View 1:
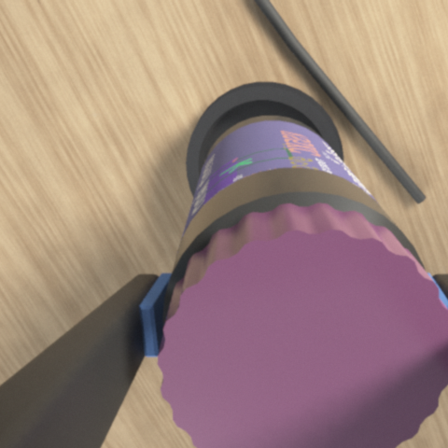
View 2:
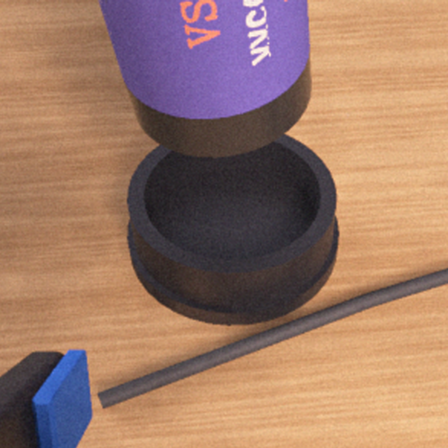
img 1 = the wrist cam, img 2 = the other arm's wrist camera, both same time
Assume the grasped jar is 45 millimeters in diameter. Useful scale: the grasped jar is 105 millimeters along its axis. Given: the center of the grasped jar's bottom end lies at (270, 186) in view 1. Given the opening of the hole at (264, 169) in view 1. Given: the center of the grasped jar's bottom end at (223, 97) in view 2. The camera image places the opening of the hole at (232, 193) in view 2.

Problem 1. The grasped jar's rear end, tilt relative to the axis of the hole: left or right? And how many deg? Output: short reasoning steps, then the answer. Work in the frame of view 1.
Leading end at (270, 186)
50 mm back along its center line: (282, 239)
If it were straight, that would be at (261, 222)
The difference has a component of 20.4 px right
At about 4.21 px/mm, that's 20.4 / 4.21 = 4.8 mm
Its rear end leans asin(4.8 / 50) = 6° that way, so its leading end points left
Answer: right, 6°
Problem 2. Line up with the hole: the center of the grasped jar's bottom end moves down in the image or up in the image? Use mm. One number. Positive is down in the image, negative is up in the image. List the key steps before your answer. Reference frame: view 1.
Leading end at (270, 186), hole at (264, 169)
Gap along the axis ≈ 36.9 mm
Pushed straight in, it lands at (274, 170)
Its miss has a component of 0.8 px down in the image
Scale that way ≈ 2.58 px/mm
Offset = 0.8 / 2.58 = 0.3 mm
Answer: -0.3
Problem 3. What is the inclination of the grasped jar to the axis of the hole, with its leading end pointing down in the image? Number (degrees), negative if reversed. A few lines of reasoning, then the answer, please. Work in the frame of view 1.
Leading end at (270, 186)
50 mm back along its center line: (282, 239)
If it were straight, that would be at (261, 222)
The difference has a component of 16.9 px down in the image
At about 4.1 px/mm, that's 16.9 / 4.1 = 4.1 mm
Its rear end leans asin(4.1 / 50) = 5° that way, so its leading end points up in the image
Answer: -5
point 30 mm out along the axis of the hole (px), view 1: (259, 182)
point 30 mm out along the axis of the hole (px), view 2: (230, 109)
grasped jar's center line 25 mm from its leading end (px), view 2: (207, 9)
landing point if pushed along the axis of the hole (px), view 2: (227, 202)
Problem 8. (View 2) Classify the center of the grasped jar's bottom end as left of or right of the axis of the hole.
left
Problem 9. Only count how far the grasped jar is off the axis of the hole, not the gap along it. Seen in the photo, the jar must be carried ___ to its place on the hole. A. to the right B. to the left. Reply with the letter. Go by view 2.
A
